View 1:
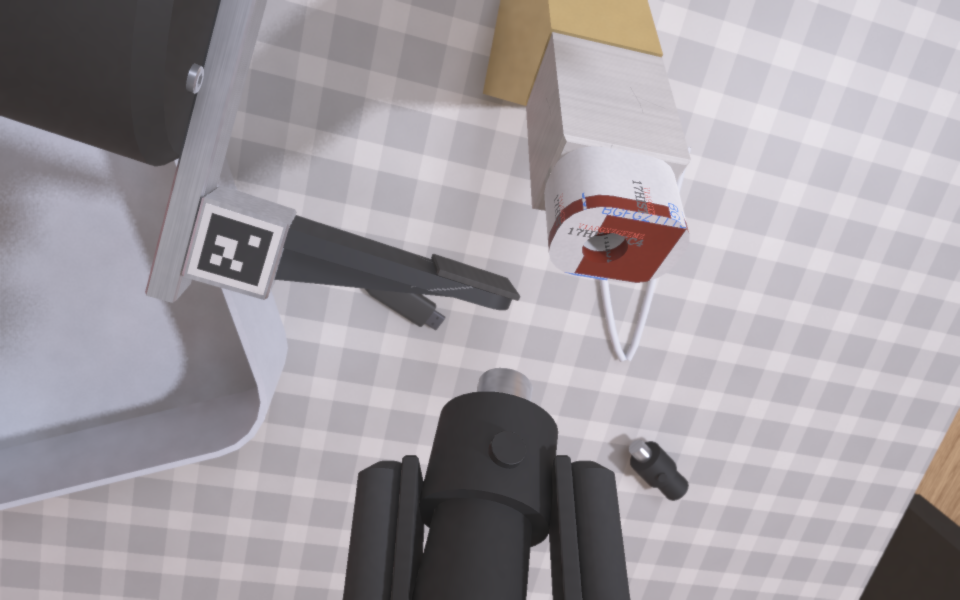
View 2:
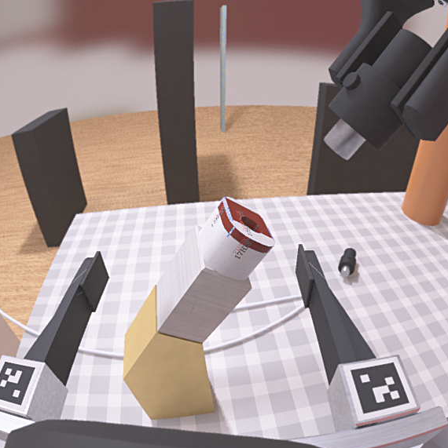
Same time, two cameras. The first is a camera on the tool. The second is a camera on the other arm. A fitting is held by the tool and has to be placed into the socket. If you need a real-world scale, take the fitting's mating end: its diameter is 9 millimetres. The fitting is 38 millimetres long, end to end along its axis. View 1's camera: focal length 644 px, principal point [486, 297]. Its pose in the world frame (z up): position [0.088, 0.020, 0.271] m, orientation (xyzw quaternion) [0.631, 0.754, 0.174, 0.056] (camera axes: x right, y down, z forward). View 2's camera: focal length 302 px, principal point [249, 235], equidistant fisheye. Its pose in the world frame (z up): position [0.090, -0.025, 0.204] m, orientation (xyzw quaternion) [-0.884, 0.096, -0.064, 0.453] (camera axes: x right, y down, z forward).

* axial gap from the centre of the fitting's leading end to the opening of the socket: 43 mm
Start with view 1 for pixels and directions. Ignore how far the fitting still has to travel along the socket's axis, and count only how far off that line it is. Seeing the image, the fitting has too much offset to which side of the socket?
The left
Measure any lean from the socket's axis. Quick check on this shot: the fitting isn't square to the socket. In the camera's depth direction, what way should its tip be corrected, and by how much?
Toward the camera, 8°
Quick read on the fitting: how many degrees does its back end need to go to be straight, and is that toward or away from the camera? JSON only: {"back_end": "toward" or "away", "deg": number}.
{"back_end": "away", "deg": 8}
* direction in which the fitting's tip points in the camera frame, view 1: [0.16, -0.72, 0.68]
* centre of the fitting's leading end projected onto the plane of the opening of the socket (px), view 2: [248, 258]
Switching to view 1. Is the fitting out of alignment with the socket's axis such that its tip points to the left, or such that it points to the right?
right
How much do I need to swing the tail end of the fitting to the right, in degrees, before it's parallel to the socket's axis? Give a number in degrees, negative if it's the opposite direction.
+8
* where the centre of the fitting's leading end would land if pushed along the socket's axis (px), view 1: [501, 199]
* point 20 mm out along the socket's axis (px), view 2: [282, 185]
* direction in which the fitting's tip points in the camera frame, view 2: [-0.54, 0.65, 0.54]
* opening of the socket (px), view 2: [251, 224]
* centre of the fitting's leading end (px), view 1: [505, 383]
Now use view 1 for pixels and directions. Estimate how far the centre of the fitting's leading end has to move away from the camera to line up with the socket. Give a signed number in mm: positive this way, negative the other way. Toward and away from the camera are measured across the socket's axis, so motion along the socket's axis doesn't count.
+18
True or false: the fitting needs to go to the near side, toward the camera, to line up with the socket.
False
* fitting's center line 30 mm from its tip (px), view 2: [404, 69]
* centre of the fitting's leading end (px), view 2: [335, 149]
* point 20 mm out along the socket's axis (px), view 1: [615, 322]
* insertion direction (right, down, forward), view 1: [0.00, -0.80, 0.60]
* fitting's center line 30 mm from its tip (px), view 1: [475, 566]
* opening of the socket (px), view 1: [604, 248]
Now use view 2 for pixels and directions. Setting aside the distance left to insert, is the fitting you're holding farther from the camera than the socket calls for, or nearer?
Nearer
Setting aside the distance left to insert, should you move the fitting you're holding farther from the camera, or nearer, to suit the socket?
Farther
